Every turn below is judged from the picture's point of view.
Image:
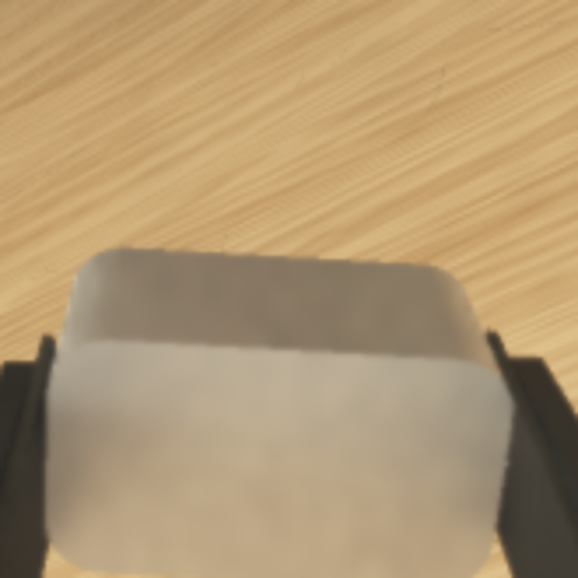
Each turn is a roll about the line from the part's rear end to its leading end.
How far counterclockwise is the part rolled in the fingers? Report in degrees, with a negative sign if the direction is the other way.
-4.1
